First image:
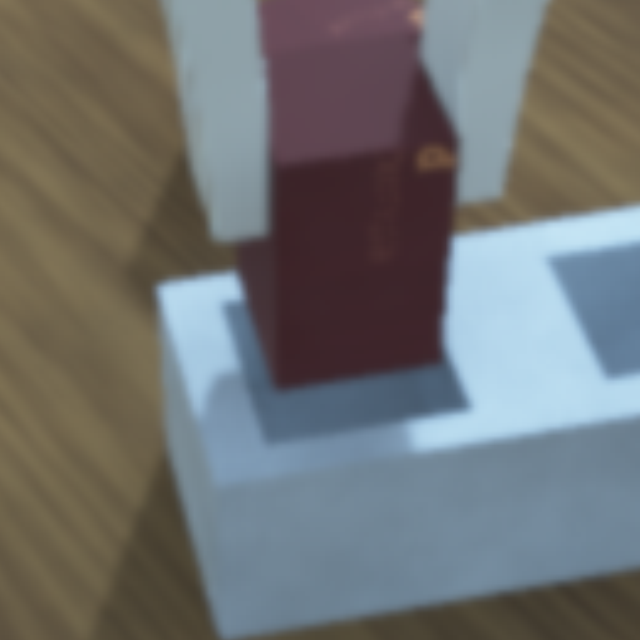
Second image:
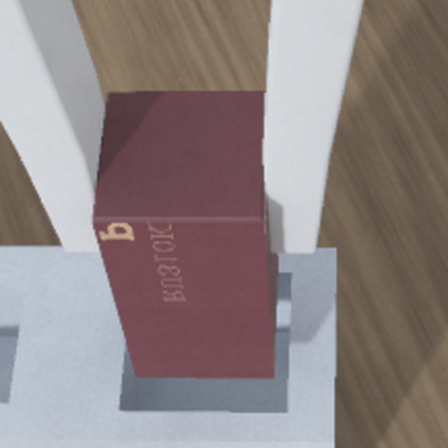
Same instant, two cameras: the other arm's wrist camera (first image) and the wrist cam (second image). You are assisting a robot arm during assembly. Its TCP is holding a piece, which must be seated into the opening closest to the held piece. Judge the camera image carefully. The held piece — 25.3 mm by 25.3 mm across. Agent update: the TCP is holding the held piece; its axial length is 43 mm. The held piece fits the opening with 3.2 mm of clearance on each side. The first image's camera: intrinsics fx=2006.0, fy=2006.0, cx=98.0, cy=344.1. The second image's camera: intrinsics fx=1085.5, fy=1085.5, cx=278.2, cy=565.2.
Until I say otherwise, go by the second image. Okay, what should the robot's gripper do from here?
It's lined up and straight, so slide it straight in.
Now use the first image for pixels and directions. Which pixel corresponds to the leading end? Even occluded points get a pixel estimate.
(336, 322)
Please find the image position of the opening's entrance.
(342, 354)
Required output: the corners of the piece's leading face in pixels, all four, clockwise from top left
(240, 282), (393, 257), (438, 365), (276, 392)
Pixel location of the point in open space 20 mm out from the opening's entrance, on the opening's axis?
(345, 257)
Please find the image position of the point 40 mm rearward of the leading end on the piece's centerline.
(343, 113)
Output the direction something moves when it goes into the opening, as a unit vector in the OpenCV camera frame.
[0.06, 0.71, 0.70]
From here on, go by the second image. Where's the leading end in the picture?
(209, 321)
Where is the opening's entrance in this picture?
(207, 340)
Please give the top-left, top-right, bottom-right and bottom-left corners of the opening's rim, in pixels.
(132, 272), (291, 272), (287, 412), (118, 411)
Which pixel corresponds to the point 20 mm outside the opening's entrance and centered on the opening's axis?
(196, 275)
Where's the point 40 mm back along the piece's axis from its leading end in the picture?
(184, 167)
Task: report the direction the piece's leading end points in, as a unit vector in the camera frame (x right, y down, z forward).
[0.03, 0.38, 0.92]
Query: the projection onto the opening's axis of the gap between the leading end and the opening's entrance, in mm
6.7 mm
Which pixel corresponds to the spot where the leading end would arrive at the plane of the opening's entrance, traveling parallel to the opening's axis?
(212, 342)
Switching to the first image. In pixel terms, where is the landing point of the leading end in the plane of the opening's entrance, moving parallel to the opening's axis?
(335, 354)
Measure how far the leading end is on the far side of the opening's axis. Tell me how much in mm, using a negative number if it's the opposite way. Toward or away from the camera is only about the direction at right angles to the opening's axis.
0.1
